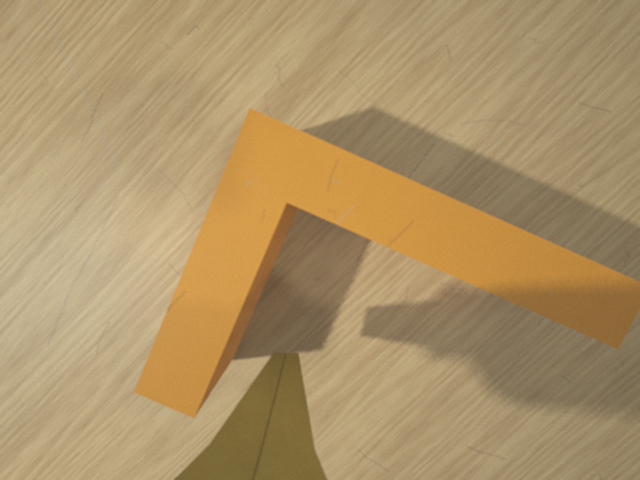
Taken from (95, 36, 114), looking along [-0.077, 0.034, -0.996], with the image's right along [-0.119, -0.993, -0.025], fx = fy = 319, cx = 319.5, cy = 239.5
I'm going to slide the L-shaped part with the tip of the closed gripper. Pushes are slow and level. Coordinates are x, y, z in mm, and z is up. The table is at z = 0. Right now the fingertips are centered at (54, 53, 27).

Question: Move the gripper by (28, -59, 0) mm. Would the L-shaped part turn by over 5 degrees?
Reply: Yes.
